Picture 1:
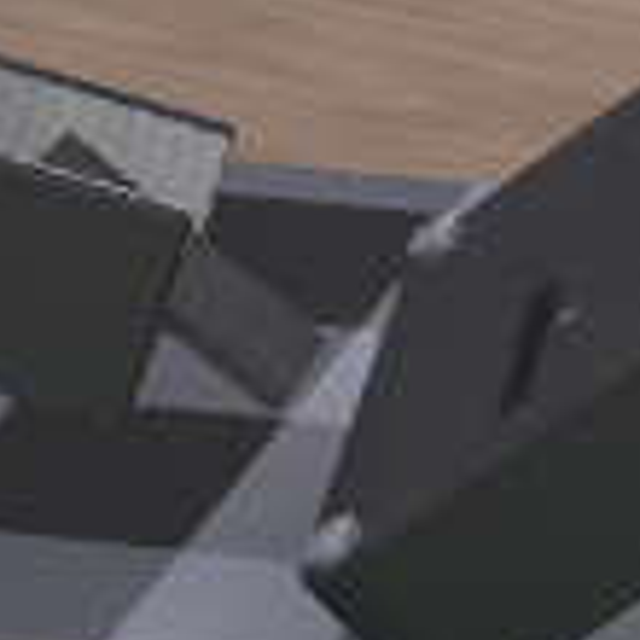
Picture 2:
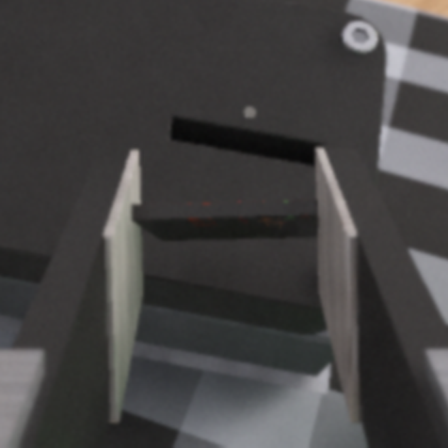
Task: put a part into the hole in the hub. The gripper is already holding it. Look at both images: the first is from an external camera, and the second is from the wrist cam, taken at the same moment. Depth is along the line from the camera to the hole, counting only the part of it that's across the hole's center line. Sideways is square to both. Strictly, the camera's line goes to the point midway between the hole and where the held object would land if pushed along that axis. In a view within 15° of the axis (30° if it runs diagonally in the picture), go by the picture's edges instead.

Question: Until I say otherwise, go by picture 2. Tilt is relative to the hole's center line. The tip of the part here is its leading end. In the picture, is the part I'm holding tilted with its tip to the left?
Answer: No
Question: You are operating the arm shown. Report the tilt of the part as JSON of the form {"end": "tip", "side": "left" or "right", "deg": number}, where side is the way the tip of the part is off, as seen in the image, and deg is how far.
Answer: {"end": "tip", "side": "right", "deg": 6}
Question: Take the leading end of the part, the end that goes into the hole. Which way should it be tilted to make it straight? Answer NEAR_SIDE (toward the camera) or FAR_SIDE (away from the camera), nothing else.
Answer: NEAR_SIDE
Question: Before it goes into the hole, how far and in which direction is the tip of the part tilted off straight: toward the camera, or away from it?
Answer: 13° away from the camera
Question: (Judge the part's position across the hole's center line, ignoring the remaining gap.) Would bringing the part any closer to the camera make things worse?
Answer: Yes
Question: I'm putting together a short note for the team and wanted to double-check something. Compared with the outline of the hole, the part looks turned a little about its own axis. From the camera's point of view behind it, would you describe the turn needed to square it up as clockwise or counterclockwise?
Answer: Clockwise
